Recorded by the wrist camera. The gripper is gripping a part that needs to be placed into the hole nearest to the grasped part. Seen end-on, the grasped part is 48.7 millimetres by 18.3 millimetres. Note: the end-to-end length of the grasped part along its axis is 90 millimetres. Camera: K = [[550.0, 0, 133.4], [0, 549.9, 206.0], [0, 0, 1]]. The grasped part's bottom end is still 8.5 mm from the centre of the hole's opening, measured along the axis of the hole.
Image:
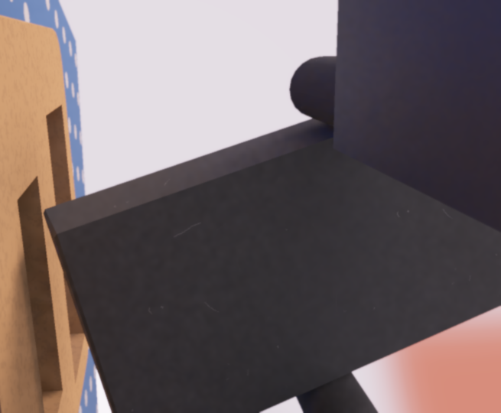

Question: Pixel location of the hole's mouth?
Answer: (43, 309)
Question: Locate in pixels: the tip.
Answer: (86, 337)
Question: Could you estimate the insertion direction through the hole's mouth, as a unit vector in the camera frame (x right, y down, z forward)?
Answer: [-1.00, 0.06, 0.03]
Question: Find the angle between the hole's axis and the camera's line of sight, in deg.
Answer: 78.7
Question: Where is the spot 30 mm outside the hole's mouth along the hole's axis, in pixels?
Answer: (196, 300)
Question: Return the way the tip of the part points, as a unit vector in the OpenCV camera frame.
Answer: [-0.93, 0.32, -0.18]
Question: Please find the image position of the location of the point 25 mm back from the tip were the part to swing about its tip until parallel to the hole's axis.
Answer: (217, 330)
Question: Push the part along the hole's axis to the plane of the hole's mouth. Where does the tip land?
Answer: (42, 340)
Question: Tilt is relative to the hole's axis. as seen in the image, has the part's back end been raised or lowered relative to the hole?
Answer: it's been raised.
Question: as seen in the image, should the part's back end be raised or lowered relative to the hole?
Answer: it should be lowered.
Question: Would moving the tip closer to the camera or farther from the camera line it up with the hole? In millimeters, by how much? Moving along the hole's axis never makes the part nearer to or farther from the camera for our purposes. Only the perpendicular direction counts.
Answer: 1.4 mm farther
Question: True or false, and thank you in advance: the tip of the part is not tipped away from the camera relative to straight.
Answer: True
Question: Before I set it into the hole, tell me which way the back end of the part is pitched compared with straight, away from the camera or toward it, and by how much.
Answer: Away from the camera by 9.0°
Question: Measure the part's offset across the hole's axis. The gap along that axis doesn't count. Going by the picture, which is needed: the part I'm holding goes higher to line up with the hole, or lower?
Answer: higher
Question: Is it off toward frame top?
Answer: No
